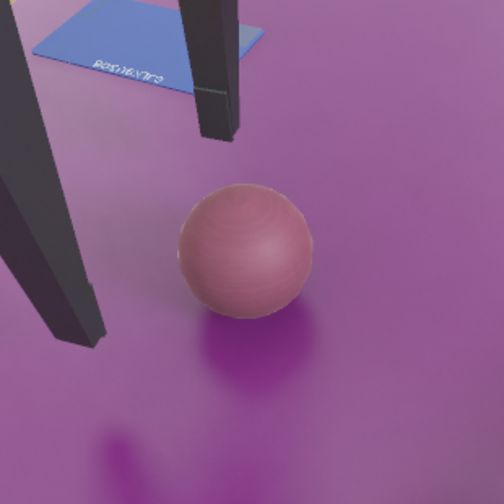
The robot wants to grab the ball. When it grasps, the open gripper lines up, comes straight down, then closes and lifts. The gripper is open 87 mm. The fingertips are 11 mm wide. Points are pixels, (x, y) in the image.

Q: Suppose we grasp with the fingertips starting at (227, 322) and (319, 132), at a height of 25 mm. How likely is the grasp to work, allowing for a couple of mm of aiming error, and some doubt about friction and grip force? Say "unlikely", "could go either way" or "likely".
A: could go either way
